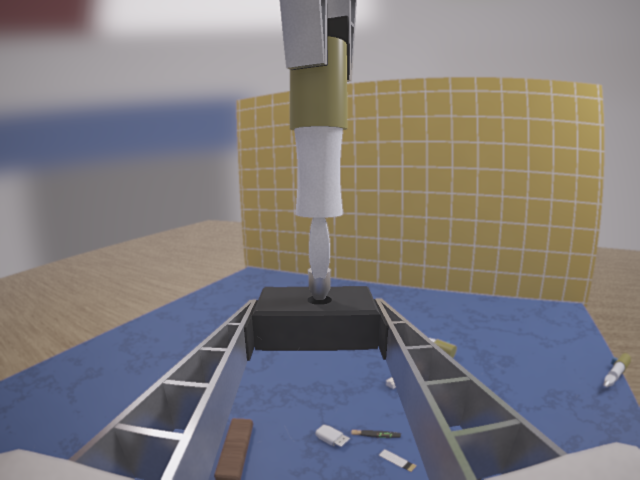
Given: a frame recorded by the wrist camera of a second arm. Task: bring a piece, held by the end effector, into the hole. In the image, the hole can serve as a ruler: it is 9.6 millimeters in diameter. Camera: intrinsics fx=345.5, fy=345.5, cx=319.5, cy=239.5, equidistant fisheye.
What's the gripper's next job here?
It's lined up and straight, so slide it straight in.
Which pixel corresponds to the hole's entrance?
[319, 299]
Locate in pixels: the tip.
[319, 298]
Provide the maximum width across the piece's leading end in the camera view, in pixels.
11 px
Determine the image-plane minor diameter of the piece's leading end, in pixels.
4 px
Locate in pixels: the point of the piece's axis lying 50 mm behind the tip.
[318, 165]
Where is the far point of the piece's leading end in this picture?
[319, 295]
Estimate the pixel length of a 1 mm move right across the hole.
2.6
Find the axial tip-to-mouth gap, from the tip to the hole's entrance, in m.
0.0007 m
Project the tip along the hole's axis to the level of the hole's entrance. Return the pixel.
[319, 299]
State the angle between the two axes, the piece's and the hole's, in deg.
0.0°
